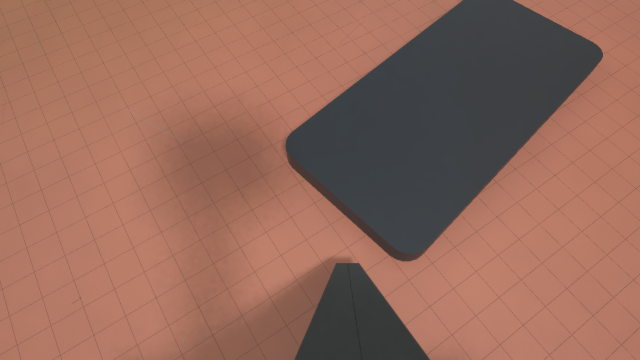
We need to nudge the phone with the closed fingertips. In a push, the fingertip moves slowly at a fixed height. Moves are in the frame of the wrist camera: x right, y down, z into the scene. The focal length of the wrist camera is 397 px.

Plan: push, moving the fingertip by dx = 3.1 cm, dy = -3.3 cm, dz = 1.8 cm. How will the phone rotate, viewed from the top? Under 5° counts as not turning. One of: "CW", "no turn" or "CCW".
no turn
